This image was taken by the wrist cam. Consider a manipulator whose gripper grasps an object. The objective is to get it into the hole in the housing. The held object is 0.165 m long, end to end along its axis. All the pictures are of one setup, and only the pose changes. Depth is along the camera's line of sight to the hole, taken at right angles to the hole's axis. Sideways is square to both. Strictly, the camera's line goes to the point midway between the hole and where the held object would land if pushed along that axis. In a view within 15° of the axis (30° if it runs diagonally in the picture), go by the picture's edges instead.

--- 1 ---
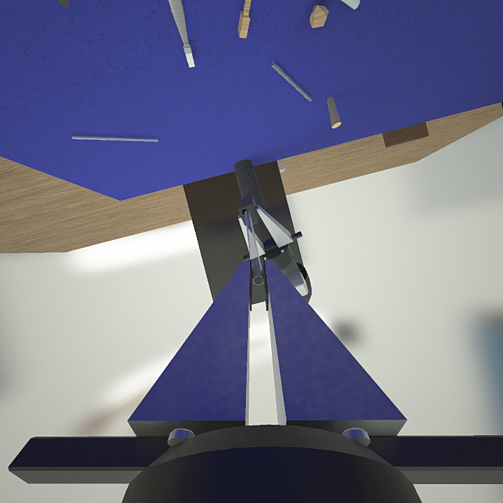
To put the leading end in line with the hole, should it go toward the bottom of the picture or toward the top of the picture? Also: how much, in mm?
down, 0.2 mm
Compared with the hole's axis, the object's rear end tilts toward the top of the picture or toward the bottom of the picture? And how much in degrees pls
0 degrees
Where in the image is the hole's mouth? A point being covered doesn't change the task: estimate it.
(244, 211)
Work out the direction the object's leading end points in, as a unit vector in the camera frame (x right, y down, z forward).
[-0.06, -0.44, 0.90]

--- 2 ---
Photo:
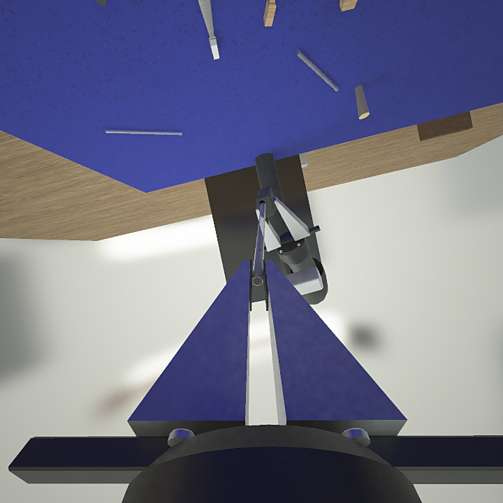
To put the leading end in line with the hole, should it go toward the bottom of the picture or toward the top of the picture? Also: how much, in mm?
down, 0.3 mm
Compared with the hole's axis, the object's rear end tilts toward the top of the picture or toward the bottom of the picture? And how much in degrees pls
down, 3 degrees
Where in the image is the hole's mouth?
(262, 203)
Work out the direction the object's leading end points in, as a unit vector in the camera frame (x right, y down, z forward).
[0.08, -0.50, 0.86]

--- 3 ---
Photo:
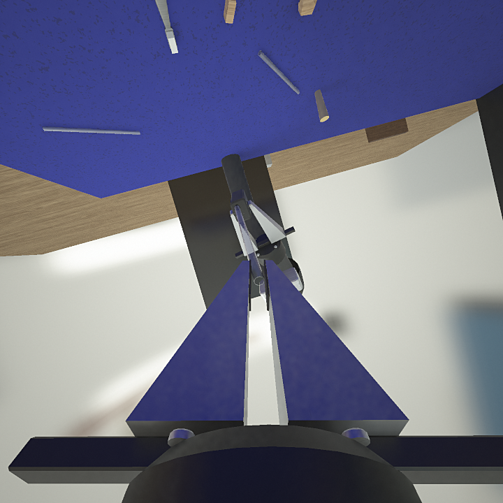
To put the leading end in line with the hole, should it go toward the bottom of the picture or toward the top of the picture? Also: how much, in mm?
0.0 mm
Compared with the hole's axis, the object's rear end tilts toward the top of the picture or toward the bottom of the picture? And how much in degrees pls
down, 2 degrees
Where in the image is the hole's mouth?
(236, 207)
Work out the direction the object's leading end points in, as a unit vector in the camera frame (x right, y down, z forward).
[-0.15, -0.48, 0.86]

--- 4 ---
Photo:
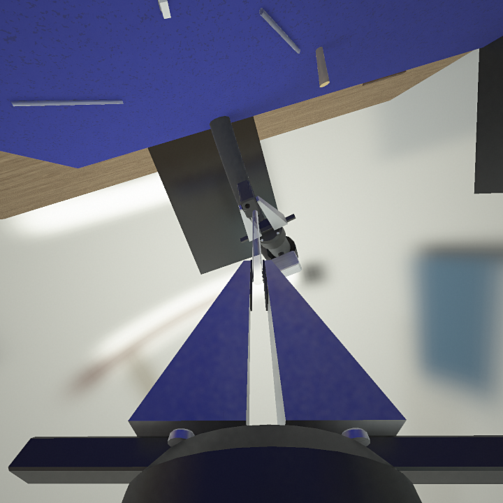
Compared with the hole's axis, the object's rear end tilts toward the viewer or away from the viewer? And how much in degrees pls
toward, 16 degrees
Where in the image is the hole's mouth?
(247, 206)
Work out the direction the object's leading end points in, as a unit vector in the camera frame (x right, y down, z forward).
[0.01, -0.44, 0.90]

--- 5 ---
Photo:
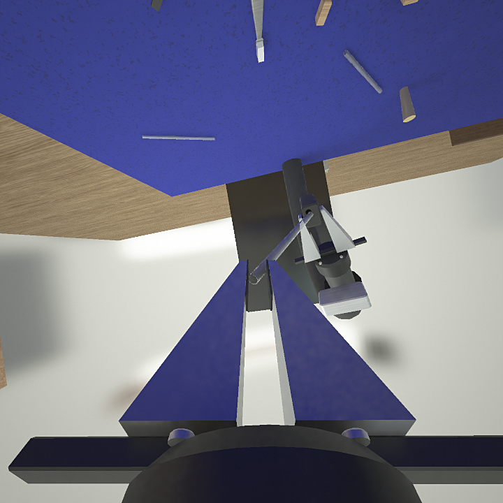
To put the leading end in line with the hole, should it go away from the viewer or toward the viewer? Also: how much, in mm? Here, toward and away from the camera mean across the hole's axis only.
toward, 2.7 mm
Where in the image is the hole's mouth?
(308, 212)
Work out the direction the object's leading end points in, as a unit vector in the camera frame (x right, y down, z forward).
[0.47, -0.40, 0.79]

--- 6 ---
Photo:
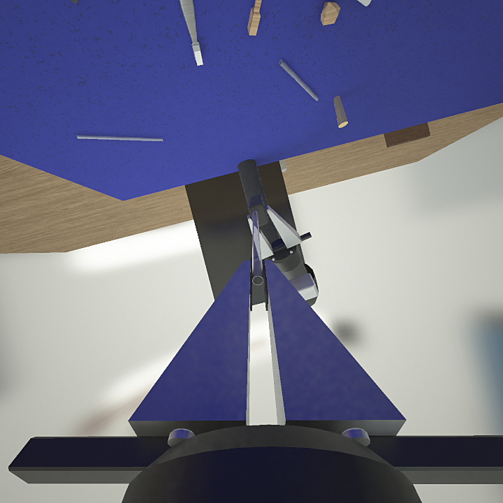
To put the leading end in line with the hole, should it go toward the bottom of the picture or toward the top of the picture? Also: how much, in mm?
0.0 mm
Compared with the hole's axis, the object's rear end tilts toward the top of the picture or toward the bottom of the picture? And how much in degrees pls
0 degrees
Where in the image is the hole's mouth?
(255, 212)
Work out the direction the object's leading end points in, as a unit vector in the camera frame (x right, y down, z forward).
[0.01, -0.44, 0.90]

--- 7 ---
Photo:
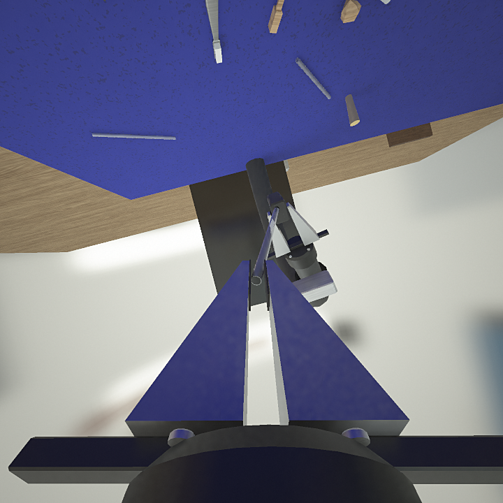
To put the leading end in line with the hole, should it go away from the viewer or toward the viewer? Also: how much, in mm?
away, 1.2 mm
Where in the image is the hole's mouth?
(276, 209)
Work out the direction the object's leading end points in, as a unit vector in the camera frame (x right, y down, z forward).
[0.19, -0.46, 0.87]

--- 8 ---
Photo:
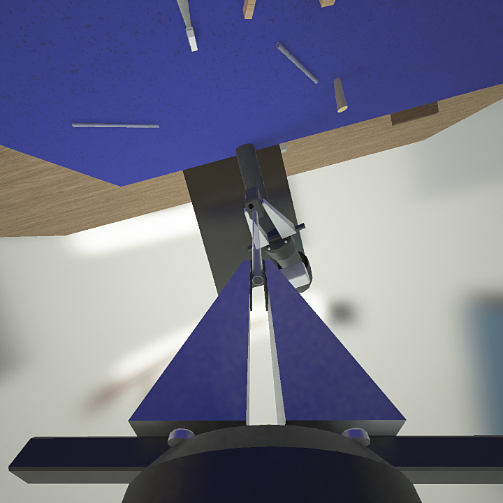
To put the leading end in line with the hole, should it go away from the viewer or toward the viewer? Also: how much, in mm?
toward, 2.8 mm
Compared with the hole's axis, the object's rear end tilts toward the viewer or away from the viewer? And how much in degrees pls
toward, 5 degrees
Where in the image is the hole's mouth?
(250, 206)
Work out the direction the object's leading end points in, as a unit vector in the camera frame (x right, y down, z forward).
[0.01, -0.44, 0.90]
